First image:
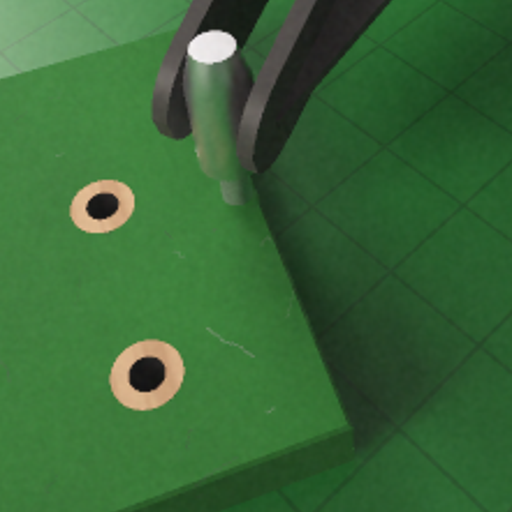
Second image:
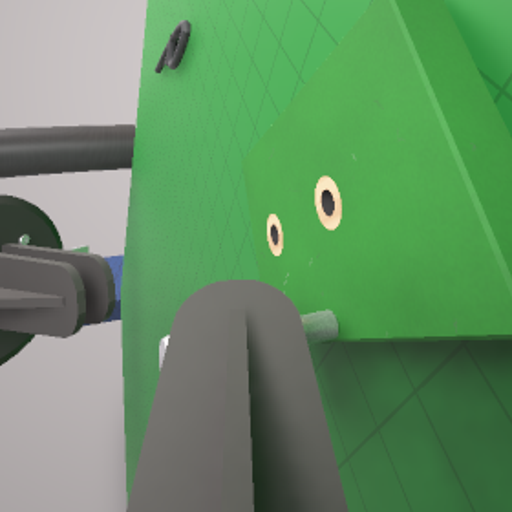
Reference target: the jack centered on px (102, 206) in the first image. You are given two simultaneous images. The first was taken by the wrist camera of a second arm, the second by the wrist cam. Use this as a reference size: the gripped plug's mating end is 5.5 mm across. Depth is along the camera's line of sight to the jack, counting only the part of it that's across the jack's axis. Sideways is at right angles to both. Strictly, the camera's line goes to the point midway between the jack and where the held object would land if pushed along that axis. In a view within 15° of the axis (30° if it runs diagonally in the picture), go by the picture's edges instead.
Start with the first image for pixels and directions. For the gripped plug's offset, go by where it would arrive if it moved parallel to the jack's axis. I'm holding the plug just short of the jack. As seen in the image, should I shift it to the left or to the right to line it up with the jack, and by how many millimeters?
To the left, 24 mm

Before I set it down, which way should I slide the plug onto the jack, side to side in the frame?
Left

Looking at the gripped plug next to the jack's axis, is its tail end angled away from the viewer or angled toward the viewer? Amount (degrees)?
Away, 3.9 degrees
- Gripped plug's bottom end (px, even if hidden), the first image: (238, 196)
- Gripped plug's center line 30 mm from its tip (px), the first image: (217, 77)
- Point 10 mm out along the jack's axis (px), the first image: (91, 172)
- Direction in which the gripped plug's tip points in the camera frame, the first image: [0.08, 0.74, 0.66]
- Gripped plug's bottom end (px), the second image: (334, 323)
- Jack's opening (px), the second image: (327, 202)
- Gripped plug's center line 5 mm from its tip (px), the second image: (314, 328)
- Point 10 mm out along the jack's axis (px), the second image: (287, 206)
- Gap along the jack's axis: 1 mm
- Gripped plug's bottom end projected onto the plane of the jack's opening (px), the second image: (338, 322)
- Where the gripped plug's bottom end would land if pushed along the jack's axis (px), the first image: (238, 199)
